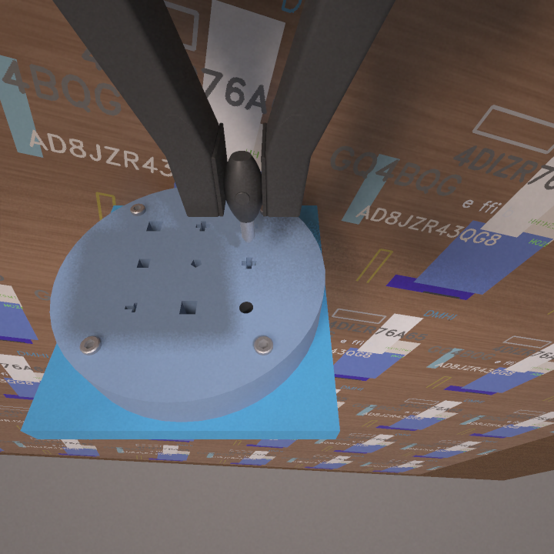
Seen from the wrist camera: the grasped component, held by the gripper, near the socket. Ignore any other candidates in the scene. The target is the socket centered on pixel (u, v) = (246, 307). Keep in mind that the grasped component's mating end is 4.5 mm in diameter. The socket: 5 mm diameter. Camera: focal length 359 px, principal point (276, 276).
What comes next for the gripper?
Swing the grasped component's back end 5.2° closer to the camera, pivoting on its tip. Move the grasped component 3.3 mm left and 15.5 mm closer to the camera. Then guide it straight in.

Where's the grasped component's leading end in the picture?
(248, 240)

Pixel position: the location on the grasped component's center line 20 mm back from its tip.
(244, 190)

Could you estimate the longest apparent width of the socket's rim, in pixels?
14

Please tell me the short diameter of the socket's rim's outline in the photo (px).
12

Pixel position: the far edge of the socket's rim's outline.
(245, 301)

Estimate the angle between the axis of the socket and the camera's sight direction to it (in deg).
33.1

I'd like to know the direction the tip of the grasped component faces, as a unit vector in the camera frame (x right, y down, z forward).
[0.01, 0.68, 0.73]

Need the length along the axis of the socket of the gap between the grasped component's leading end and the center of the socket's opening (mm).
17.5

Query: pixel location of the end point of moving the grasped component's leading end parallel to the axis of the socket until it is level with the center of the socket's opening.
(251, 272)
